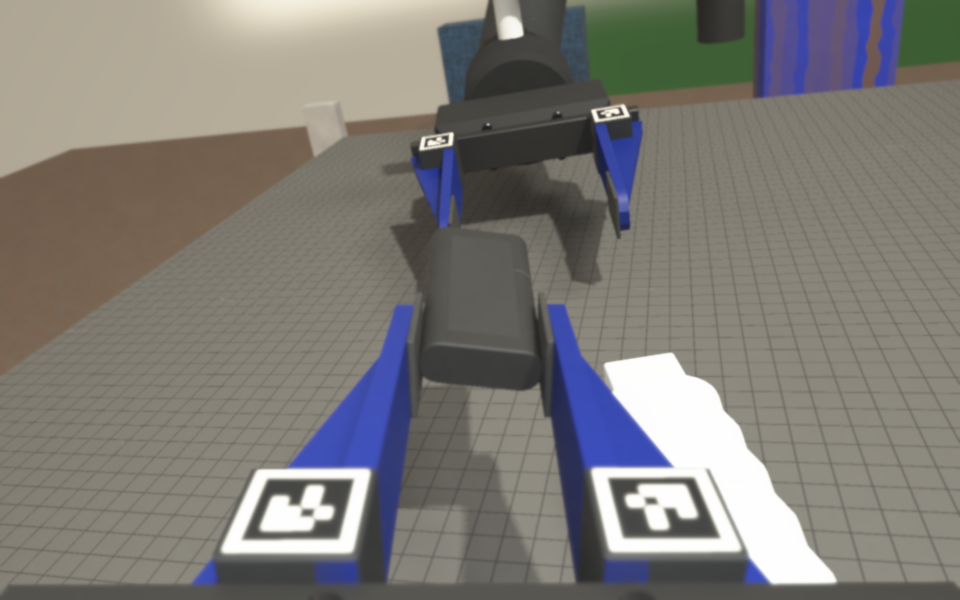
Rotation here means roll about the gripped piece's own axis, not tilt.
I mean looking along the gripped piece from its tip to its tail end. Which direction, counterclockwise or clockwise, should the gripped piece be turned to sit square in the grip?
Clockwise
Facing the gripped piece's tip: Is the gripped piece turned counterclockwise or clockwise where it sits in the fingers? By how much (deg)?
Counterclockwise, 8°
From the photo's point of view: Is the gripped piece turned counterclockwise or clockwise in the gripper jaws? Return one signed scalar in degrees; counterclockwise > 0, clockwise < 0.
-8
